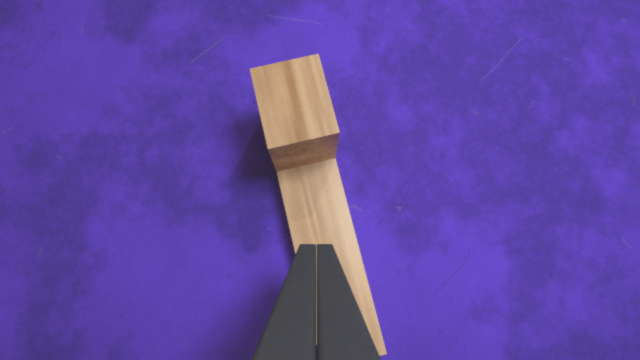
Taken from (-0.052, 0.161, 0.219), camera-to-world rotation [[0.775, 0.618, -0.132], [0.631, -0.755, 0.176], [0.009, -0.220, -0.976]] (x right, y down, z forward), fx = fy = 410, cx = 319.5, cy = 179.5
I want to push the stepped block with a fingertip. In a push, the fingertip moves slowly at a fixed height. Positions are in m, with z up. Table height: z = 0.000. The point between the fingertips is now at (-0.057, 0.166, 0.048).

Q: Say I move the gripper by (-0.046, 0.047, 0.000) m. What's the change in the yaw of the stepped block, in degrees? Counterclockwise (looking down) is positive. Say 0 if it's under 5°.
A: 0
